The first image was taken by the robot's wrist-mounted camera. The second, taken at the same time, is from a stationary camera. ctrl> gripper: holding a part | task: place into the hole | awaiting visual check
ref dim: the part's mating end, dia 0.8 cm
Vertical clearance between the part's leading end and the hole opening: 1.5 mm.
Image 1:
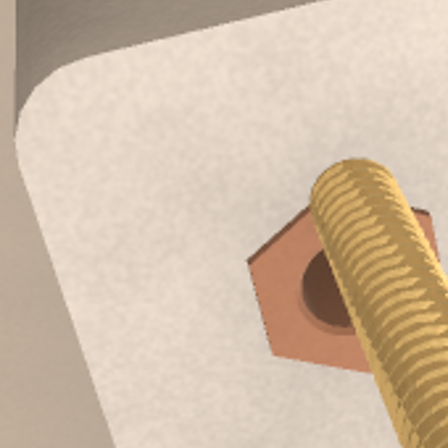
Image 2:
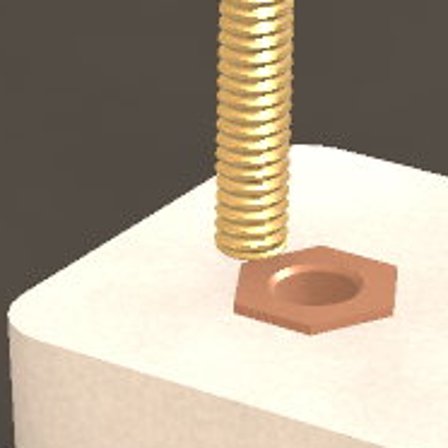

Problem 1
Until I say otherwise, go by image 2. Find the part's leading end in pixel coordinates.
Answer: (251, 245)
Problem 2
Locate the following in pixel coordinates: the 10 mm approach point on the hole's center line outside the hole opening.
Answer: (314, 198)
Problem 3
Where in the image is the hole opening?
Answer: (315, 284)
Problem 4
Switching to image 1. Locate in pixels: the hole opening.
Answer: (351, 286)
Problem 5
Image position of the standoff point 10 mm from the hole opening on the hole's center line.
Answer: (375, 341)
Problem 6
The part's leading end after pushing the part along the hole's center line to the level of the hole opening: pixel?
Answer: (349, 190)
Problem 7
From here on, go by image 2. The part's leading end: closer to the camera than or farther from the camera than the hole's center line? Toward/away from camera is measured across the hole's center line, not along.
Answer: farther
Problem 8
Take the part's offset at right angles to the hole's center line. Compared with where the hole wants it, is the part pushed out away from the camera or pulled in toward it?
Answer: Pushed out
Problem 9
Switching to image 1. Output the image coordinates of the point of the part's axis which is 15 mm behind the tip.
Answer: (392, 284)
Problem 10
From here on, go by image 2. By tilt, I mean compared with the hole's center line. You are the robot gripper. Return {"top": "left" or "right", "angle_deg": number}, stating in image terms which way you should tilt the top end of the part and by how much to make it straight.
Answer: {"top": "left", "angle_deg": 2.3}
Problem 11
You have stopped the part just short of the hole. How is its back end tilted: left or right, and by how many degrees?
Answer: Right, 2.3°
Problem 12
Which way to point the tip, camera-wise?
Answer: Toward the camera.
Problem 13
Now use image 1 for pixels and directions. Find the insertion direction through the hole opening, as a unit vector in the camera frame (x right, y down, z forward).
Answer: [-0.27, -0.43, 0.86]
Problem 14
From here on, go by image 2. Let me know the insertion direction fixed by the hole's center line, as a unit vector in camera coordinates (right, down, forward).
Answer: [0.03, 0.91, 0.42]
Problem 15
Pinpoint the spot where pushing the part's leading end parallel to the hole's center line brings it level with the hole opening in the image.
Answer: (251, 257)
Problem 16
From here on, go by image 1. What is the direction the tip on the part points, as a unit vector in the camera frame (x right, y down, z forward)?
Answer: [-0.27, -0.48, 0.84]
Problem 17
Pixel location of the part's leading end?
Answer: (353, 196)
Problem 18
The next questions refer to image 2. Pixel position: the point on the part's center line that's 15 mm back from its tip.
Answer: (253, 118)
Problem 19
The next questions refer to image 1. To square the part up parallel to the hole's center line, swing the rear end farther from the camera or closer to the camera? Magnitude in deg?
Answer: 2.9° closer
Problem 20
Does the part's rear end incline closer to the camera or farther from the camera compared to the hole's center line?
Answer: farther
